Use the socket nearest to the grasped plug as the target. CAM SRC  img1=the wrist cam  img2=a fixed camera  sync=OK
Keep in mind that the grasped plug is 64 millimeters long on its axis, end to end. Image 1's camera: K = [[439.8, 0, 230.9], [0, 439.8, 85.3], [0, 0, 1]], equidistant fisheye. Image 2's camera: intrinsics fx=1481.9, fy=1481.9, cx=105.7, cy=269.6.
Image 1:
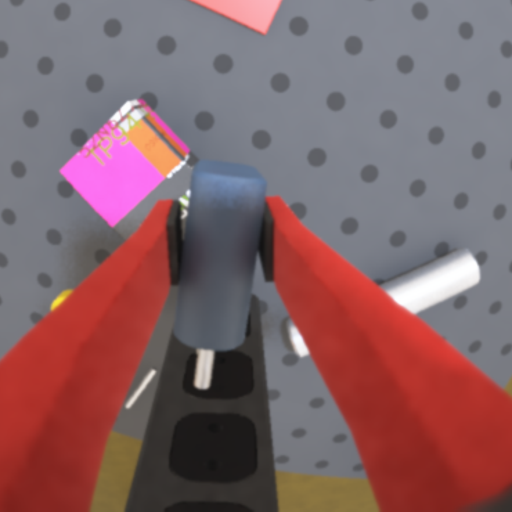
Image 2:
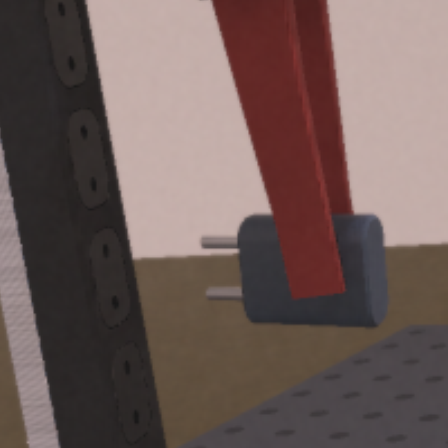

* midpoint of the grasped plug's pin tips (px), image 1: x=202, y=369
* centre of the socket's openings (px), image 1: x=214, y=445
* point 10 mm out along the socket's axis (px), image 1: x=213, y=426
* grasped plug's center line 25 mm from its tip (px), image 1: x=211, y=298
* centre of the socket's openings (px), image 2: x=110, y=277
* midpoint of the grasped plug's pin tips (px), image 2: x=205, y=267
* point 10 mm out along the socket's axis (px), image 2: x=135, y=274
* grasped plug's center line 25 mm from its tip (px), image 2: x=270, y=269
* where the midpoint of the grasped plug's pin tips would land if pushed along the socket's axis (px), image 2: x=114, y=277
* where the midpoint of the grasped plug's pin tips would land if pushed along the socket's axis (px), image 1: x=205, y=443
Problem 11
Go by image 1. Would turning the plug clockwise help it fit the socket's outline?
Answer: Yes.
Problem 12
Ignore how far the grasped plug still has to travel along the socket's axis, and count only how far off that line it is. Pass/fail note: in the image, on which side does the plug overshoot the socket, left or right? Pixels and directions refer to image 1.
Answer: Left
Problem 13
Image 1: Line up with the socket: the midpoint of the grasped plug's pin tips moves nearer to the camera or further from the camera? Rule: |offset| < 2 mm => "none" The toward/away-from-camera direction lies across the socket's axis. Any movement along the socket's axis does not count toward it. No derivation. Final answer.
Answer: none
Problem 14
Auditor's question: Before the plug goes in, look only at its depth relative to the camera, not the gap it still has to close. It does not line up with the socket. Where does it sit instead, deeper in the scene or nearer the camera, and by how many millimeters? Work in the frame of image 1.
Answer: Deeper in the scene, 1.2 mm
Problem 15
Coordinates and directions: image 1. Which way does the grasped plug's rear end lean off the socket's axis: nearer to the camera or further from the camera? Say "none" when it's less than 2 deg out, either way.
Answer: further
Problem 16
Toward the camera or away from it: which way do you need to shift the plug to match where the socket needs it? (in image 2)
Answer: Toward
